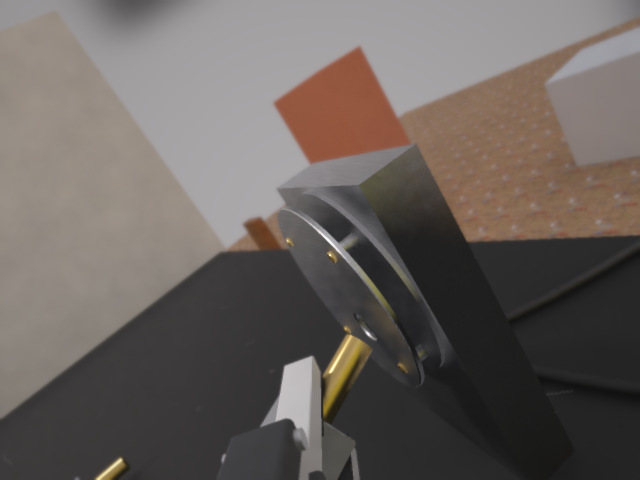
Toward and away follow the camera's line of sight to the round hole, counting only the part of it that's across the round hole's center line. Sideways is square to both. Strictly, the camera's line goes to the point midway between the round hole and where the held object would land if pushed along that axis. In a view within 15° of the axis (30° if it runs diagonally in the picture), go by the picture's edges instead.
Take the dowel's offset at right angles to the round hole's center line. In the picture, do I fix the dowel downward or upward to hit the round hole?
Fix it upward in the picture.
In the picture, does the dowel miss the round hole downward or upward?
It misses downward in the picture.
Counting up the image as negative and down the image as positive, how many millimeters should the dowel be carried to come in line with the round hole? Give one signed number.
-3.2 mm
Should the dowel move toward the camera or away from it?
away
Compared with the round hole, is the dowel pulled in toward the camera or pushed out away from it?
Pulled in
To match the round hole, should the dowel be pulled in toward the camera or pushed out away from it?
Pushed out
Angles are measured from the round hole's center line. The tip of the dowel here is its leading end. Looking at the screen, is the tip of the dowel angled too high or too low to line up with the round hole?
Too high
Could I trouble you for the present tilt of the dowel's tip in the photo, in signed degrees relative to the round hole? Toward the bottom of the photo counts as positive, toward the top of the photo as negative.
-20°
